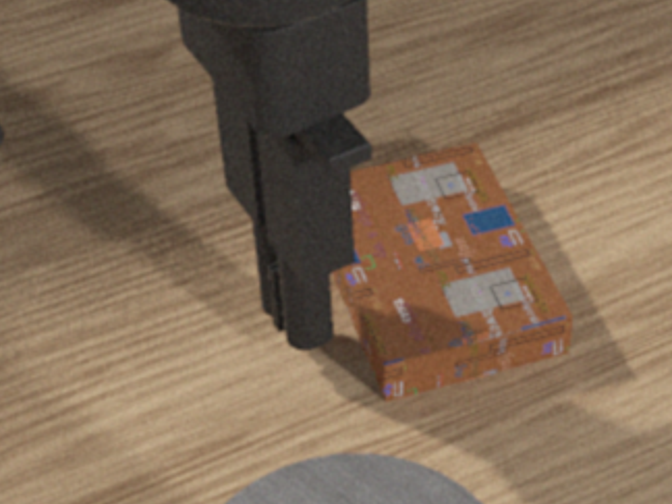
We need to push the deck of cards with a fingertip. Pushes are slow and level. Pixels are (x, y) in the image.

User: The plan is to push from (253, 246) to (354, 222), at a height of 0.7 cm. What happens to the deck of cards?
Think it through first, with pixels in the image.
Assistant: In the image, it goes mostly right.
The center of mass is at (433, 264).
The push's line passes above the center of mass.
Pushing right, above the center of mass, turns it clockwise.
Answer: It slides, and turns clockwise by about 15° (seen from above).
